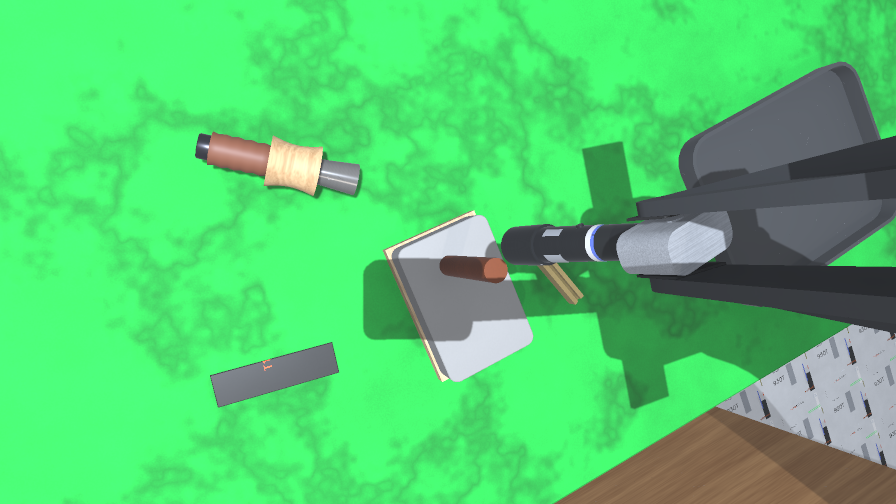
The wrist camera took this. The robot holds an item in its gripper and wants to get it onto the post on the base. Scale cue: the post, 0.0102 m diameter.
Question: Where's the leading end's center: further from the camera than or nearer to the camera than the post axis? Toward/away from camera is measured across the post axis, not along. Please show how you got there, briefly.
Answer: Leading end at (516, 245), post at (496, 270)
Gap along the axis ≈ 11.3 mm
Pushed straight on, it lands at (504, 245)
Its miss has a component of 7.4 px further from the camera
Scale that way ≈ 2.32 px/mm
Offset = 7.4 / 2.32 = 3.2 mm
=> further

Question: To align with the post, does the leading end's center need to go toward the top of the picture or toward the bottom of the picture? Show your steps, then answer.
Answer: Leading end at (516, 245), post at (496, 270)
Gap along the axis ≈ 11.3 mm
Pushed straight on, it lands at (504, 245)
Its miss has a component of 25.2 px toward the top of the picture
Scale that way ≈ 2.51 px/mm
Offset = 25.2 / 2.51 = 10.0 mm
=> down

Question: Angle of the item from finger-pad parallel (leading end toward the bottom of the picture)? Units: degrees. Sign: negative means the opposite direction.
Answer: -1

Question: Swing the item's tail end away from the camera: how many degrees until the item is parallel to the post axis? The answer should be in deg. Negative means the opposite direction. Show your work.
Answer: If it were straight, the item would be seen about 25° from end-on
It's seen about 35° from end-on
Its tail end leans 35 - 25 = 10° further from the camera, so its leading end points nearer to the camera
=> -10

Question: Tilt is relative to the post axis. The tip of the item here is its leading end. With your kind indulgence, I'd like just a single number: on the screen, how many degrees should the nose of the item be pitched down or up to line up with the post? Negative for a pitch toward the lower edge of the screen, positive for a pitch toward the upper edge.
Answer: +2°

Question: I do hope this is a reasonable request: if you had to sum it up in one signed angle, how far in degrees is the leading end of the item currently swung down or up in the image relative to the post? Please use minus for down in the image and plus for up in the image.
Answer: -2°
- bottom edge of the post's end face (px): (495, 283)
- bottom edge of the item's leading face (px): (515, 265)
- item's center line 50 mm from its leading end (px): (611, 242)
